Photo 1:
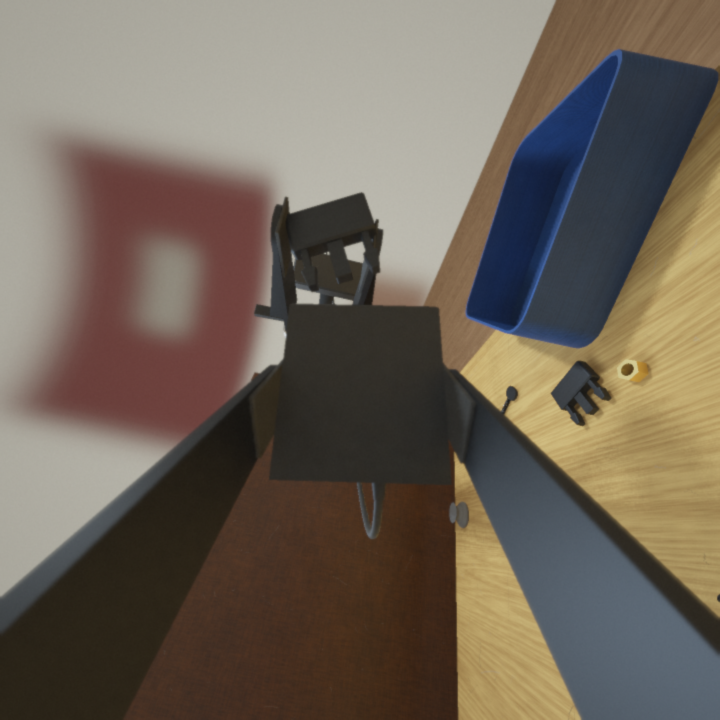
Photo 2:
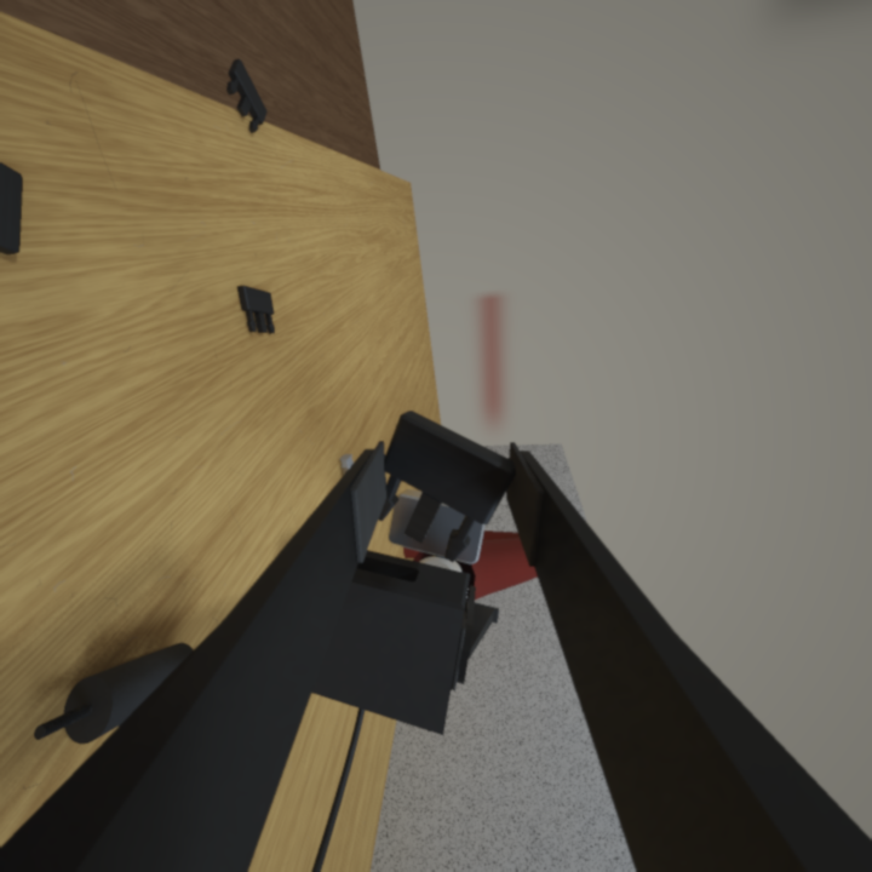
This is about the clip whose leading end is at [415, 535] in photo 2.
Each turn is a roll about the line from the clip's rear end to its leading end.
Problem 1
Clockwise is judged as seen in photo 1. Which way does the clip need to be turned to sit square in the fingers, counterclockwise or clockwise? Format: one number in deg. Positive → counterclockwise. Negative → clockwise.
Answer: -17.0
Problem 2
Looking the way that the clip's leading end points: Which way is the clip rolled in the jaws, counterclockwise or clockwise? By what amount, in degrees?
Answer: 17.0 degrees clockwise
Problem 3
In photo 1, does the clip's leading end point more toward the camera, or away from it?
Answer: toward
